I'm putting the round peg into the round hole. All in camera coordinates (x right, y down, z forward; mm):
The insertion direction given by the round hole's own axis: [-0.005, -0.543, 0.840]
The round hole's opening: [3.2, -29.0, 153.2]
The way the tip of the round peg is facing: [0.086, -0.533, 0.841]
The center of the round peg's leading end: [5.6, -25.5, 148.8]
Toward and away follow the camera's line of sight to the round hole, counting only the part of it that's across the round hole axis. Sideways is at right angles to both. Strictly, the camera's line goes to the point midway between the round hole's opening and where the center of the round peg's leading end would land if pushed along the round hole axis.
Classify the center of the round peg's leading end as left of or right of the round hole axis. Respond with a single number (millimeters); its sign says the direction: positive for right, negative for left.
2.3
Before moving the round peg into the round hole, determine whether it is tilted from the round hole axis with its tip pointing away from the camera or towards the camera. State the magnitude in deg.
1 degree away
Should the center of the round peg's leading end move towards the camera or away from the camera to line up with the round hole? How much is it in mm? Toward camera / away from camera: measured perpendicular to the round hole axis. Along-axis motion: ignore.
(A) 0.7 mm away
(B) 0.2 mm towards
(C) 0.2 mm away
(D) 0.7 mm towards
D
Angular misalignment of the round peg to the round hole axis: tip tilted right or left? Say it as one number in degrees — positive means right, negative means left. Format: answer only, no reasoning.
5
